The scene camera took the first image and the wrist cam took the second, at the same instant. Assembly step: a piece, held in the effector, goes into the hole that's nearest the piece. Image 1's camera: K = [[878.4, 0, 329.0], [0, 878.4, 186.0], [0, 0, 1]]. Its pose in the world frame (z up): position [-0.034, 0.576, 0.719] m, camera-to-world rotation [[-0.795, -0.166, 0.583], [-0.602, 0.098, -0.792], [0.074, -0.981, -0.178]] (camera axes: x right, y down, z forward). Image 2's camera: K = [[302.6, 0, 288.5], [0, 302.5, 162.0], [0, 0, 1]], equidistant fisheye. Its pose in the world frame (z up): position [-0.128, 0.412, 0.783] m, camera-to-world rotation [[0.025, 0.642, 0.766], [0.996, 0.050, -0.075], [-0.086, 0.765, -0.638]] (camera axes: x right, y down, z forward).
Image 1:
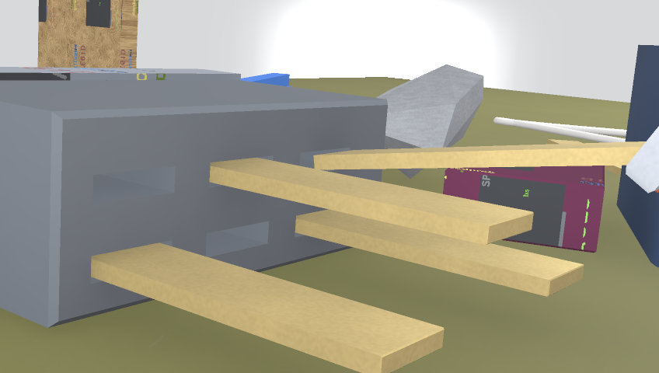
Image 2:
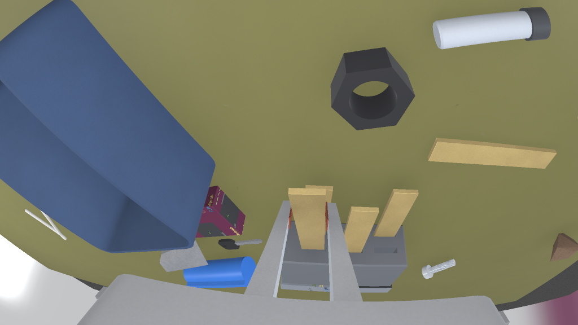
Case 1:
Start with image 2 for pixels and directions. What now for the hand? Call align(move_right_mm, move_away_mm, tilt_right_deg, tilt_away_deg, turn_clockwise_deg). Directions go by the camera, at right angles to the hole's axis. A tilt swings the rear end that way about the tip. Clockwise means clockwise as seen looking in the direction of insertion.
align(0.8, 0.5, 3, 10, 0)
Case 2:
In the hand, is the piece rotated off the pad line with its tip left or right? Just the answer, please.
right
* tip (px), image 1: x=334, y=159
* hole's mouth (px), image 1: x=325, y=160
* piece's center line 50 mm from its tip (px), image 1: x=546, y=154
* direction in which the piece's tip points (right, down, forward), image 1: [-0.83, 0.00, 0.55]
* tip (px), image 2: x=313, y=247
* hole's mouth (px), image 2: x=314, y=247
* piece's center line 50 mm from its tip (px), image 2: x=310, y=226
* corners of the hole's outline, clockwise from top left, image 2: x=301, y=244, x=326, y=245, x=326, y=251, x=301, y=250
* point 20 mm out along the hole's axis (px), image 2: x=315, y=236
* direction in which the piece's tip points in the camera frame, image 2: [0.10, 0.51, 0.85]
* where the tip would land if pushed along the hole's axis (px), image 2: x=312, y=248
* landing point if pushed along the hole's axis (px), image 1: x=327, y=158
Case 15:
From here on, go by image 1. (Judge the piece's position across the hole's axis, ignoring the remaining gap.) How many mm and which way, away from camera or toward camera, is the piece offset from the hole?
0.8 mm away from the camera.
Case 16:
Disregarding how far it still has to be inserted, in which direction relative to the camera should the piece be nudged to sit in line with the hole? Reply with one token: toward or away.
toward
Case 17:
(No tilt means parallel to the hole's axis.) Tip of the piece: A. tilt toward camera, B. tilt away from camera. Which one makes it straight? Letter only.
B
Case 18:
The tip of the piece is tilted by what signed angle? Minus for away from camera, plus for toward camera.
+1.8°
